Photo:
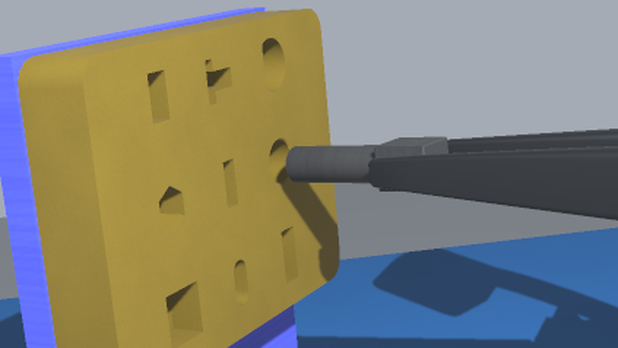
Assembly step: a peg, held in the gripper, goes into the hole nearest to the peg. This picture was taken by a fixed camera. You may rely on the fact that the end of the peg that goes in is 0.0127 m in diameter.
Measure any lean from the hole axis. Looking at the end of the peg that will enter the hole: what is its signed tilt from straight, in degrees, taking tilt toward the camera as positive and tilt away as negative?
-9°
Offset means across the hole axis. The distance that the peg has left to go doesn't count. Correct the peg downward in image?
No
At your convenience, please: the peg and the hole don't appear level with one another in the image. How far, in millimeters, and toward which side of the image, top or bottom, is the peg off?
Toward the bottom, 0.8 mm
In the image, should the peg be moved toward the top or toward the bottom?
Top
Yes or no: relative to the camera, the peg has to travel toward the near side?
No
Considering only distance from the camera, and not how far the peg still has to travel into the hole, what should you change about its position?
Move it farther from the camera
